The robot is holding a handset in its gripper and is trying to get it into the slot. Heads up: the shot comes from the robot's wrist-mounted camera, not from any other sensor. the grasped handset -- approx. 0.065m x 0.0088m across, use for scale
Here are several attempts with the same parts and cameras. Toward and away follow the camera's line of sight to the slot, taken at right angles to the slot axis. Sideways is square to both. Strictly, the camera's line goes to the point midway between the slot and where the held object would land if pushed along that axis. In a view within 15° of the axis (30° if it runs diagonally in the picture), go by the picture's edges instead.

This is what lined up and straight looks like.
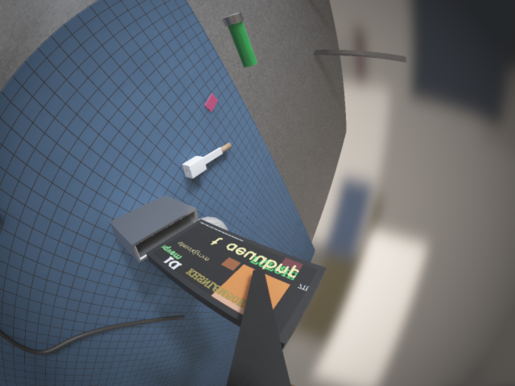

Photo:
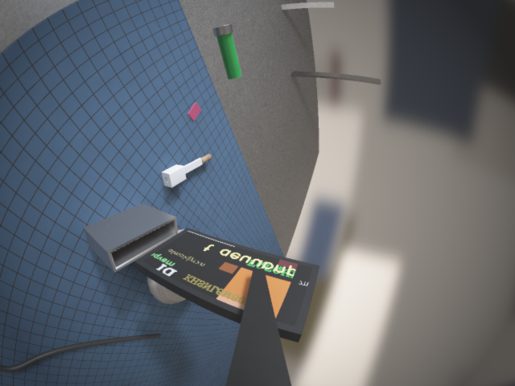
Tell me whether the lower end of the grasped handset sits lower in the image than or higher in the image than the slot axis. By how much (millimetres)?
4 mm higher
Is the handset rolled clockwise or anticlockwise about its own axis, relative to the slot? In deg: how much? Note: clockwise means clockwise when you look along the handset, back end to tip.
0.5° clockwise
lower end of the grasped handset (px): [163, 246]
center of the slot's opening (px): [146, 242]
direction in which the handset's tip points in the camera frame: [-0.93, -0.18, 0.33]

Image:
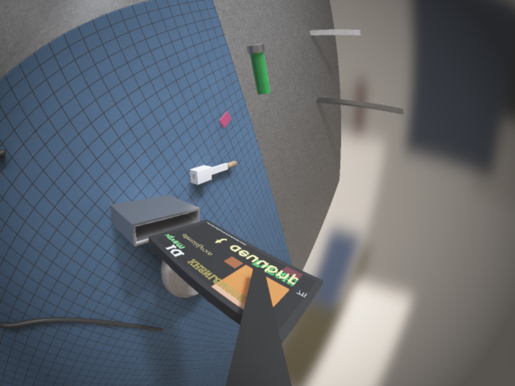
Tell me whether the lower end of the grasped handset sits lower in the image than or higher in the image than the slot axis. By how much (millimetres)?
0 mm
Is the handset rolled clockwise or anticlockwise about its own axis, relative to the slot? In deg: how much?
1.4° anticlockwise
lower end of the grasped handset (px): [179, 231]
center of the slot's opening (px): [169, 225]
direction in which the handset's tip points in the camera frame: [-0.81, -0.31, 0.50]
